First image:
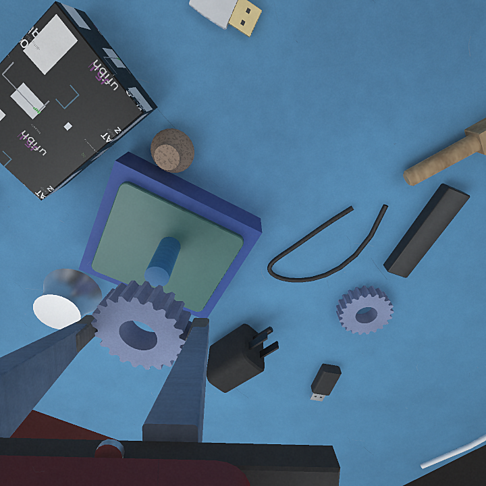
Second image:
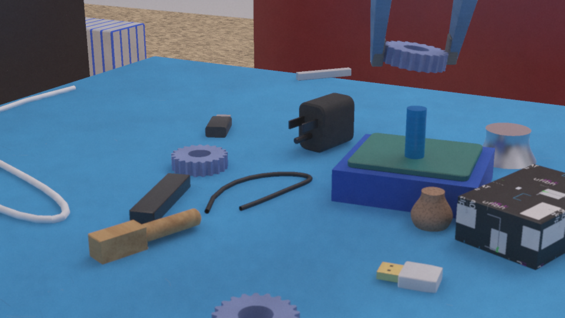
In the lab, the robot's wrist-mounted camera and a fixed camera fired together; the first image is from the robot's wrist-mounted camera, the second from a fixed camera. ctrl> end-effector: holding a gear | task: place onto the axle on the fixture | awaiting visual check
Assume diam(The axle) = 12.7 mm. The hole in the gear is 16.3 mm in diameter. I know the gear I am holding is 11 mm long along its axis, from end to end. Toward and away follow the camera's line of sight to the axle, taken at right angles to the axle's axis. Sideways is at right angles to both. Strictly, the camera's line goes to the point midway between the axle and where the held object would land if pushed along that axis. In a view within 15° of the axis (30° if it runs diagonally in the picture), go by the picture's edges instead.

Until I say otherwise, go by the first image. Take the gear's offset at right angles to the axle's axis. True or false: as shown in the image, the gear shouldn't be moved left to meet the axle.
False
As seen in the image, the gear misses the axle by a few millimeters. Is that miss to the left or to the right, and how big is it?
To the right, 3.8 mm
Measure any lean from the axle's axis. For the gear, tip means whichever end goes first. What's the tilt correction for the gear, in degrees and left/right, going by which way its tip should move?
7° left
